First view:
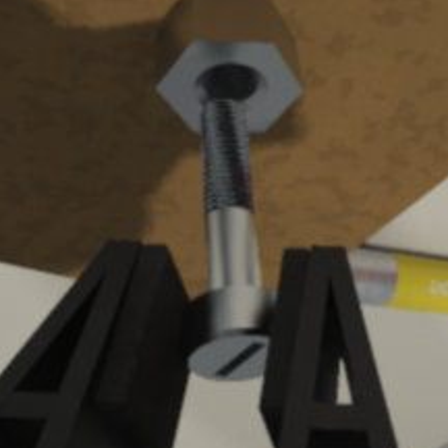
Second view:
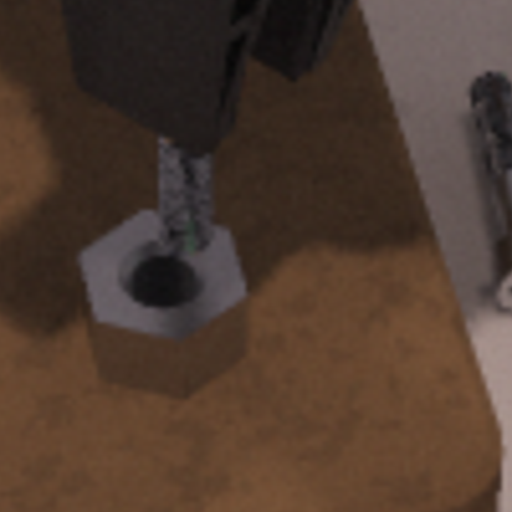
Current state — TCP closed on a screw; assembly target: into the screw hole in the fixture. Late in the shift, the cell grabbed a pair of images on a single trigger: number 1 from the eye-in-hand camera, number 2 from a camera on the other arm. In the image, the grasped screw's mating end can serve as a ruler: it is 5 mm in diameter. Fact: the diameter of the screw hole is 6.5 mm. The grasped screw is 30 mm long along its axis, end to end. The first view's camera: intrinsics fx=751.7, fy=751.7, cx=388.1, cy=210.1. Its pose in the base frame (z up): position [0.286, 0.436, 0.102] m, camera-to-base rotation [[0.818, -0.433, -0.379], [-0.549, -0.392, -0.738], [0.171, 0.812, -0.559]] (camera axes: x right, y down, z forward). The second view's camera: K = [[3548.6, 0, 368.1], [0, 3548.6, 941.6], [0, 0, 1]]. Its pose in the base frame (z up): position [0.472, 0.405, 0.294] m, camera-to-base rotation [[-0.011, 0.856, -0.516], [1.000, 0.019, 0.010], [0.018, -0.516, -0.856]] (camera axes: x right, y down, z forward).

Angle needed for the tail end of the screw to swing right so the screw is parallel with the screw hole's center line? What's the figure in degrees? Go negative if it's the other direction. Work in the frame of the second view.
-1
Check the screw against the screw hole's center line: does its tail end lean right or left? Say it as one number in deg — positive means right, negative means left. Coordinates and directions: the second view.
1
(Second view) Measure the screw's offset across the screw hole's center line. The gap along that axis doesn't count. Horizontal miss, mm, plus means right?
2.3 mm
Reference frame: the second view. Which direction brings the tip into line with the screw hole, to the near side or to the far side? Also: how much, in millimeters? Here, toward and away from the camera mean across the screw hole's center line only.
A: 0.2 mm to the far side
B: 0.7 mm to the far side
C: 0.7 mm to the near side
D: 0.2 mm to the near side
B
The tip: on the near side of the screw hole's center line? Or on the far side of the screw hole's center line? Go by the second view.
Near side
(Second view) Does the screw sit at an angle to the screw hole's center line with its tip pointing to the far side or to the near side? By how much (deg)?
2° to the far side
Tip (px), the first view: [222, 114]
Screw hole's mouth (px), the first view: [231, 89]
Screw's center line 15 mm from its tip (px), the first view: [230, 224]
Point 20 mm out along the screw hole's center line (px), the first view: [242, 232]
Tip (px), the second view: [185, 237]
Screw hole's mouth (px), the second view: [162, 274]
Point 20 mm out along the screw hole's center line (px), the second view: [155, 123]
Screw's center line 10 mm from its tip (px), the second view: [185, 163]
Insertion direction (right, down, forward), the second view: [-0.02, 0.52, 0.86]
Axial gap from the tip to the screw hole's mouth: 5.8 mm
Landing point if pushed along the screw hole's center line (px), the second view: [187, 279]
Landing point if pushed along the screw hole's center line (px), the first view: [220, 76]
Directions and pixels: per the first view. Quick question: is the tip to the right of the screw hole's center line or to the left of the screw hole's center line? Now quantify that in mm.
1.1 mm left
